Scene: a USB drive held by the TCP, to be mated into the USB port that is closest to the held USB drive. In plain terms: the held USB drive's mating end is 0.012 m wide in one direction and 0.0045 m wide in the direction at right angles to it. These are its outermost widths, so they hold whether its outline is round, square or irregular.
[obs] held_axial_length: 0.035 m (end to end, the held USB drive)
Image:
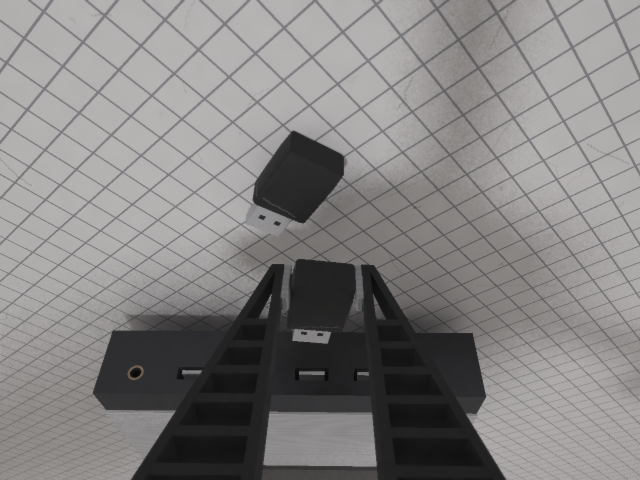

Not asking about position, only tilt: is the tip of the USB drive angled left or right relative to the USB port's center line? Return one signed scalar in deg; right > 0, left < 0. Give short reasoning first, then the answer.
Tip at (310, 336)
30 mm back along its center line: (323, 284)
If it were straight, that would be at (308, 283)
The difference has a component of 14.9 px right
At about 3.47 px/mm, that's 14.9 / 3.47 = 4.3 mm
Its tail end leans asin(4.3 / 30) = 8° that way, so its tip points left
So: -8

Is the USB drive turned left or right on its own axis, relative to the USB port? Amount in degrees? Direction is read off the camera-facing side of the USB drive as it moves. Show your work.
Across its tip, its midline runs from (292, 335) to (327, 338)
Matched to the USB port, that would run from (292, 335) to (327, 338)
So it's rolled about 0°
So: 0 degrees

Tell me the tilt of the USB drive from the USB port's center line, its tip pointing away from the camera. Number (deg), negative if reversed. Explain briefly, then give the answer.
If it were straight, the USB drive would be seen about 30° from end-on
It's seen about 30° from end-on
Its tail end leans 30 - 30 = 0°
So: 0

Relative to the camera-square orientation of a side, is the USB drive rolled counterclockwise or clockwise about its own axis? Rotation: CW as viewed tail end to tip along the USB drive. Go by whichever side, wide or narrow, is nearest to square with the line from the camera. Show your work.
Across its tip, its midline runs from (292, 335) to (327, 338)
Square to the camera, that would run from (292, 332) to (327, 341)
So it's rolled about 11° counterclockwise
So: Counterclockwise

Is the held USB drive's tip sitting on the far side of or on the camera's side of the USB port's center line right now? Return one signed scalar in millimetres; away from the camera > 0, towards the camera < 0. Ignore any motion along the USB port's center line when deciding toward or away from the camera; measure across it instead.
0.0

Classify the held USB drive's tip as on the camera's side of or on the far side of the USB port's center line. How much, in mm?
0.0 mm
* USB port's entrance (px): (311, 374)
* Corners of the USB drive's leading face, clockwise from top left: (292, 329), (328, 332), (327, 344), (291, 341)
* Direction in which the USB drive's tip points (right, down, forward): [-0.14, 0.64, 0.75]
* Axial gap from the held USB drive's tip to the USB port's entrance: 27.6 mm
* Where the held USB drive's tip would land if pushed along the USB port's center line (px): (311, 374)
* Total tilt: 8 degrees
